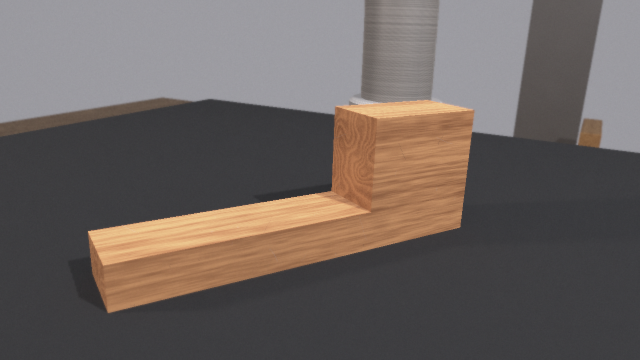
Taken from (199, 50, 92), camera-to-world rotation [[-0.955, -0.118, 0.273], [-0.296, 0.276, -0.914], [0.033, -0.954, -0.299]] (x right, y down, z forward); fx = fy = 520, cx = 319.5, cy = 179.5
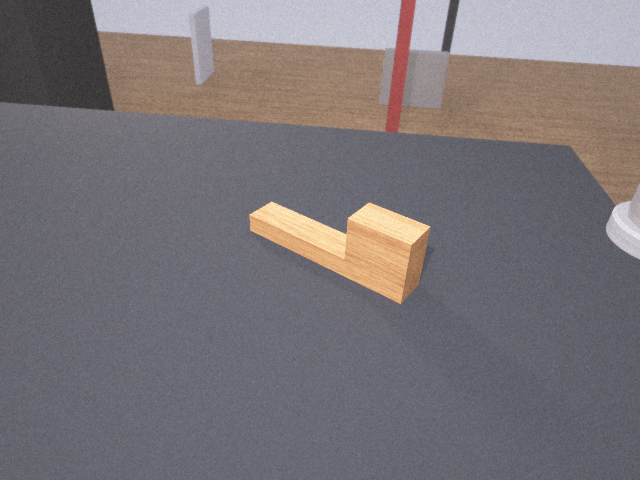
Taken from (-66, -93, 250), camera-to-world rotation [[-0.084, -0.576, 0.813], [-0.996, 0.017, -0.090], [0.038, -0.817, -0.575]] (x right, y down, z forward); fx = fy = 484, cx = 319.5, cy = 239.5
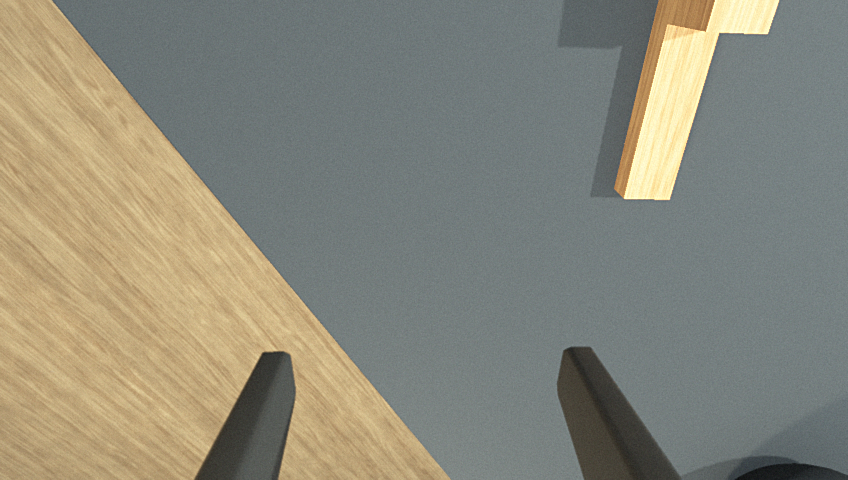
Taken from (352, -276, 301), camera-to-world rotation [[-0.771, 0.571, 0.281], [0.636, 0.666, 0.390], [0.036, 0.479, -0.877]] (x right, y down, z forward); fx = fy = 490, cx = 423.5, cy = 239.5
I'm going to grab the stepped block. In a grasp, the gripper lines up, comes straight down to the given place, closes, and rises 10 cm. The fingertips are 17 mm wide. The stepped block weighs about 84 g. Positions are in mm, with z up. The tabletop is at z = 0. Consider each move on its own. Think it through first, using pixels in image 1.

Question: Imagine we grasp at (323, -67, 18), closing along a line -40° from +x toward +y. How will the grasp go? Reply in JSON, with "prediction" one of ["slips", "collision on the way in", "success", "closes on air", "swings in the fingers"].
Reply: Open fingertips: (33, 219) and (61, 306)
Their height above the table: 18 mm
Way in: clear.
Between the pads: nothing. They close 109 mm to the side of it.
Answer: {"prediction": "closes on air"}

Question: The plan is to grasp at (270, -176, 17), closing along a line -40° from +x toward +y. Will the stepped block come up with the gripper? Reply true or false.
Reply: Open fingertips: (278, 165) and (357, 205)
Their height above the table: 17 mm
Way in: a finger hits the stepped block at (381, 115).
Answer: false

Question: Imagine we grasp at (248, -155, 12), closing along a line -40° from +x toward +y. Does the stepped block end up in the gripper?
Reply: Open fingertips: (305, 188) and (399, 240)
Their height above the table: 12 mm
Way in: clear.
The fingers overlap it by 43 mm from their tips.
Width at the pads: 29 mm
Once gripped, the pads press on it head-on.
Weight: about 84 g
Center of mass: (346, 193), 3 mm horizontally from the middle of where it's gripped
The pads can hold that.
Answer: Yes

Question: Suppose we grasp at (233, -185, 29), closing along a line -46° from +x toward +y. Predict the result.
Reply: Open fingertips: (358, 145) and (444, 183)
Their height above the table: 29 mm
Way in: clear.
The fingers overlap it by 27 mm from their tips.
Width at the pads: 33 mm
Once gripped, the pads press on it head-on.
Weight: about 84 g
Center of mass: (346, 193), 32 mm horizontally from the middle of where it's gripped
The pads can hold that.
Answer: It's held firmly, and lifts cleanly.
